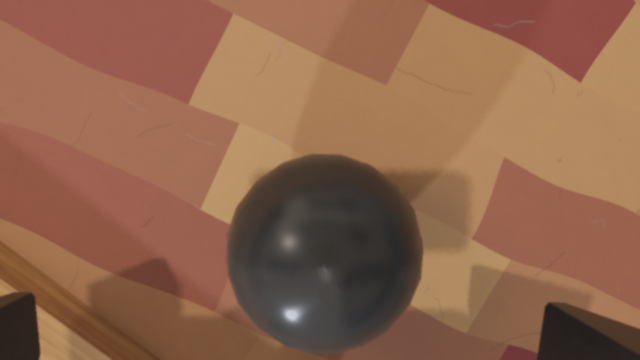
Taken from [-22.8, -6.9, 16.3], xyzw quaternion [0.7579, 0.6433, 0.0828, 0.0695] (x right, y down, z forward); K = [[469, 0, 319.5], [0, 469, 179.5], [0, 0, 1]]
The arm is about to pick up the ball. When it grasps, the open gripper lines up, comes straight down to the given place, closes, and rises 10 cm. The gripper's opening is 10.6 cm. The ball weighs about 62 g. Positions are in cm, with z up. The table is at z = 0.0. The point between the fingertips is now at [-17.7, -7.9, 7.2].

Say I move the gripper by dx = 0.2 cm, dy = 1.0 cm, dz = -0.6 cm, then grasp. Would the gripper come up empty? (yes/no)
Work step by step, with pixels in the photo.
Open fingertips: [100, 313] and [572, 321]
Their height above the table: 6.7 cm
Way in: clear.
Between the pads: nothing. They close 0.9 cm short of it.
Answer: yes

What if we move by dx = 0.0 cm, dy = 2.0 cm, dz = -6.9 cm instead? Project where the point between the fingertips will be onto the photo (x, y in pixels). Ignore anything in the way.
[353, 219]

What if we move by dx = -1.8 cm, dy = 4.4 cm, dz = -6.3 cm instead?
[418, 161]
